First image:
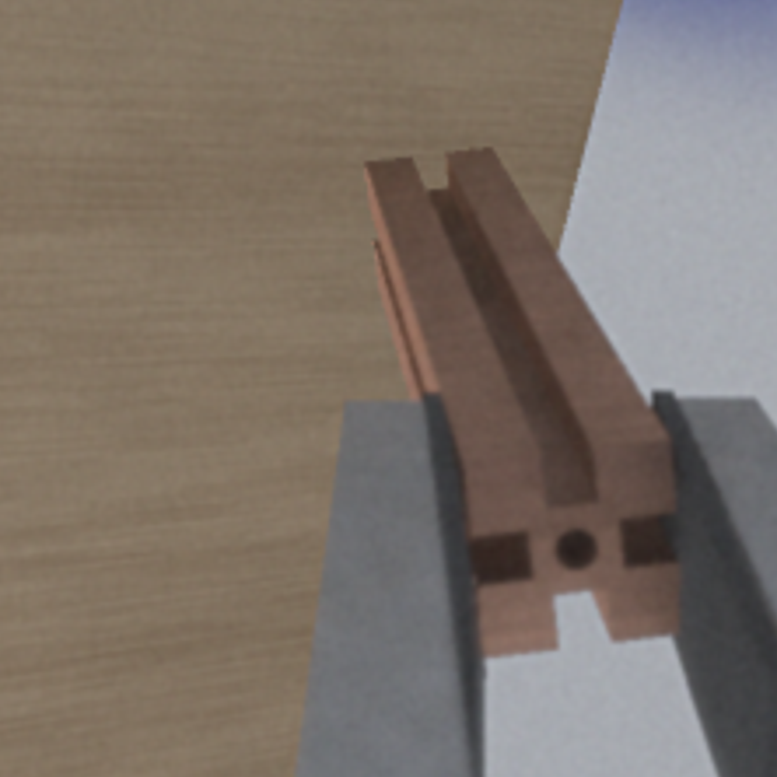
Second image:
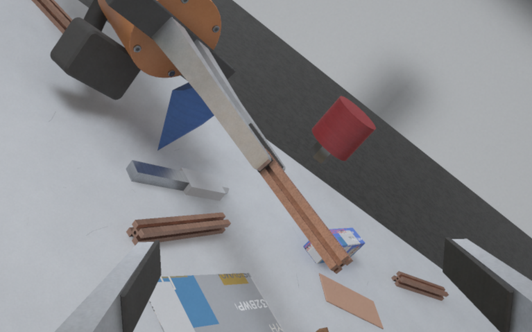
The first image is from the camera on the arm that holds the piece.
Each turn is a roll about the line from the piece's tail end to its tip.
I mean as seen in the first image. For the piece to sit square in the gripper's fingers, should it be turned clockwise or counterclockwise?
Clockwise
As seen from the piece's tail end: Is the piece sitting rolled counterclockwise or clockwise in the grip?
Counterclockwise
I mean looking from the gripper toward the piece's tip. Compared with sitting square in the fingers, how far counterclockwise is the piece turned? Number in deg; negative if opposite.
6
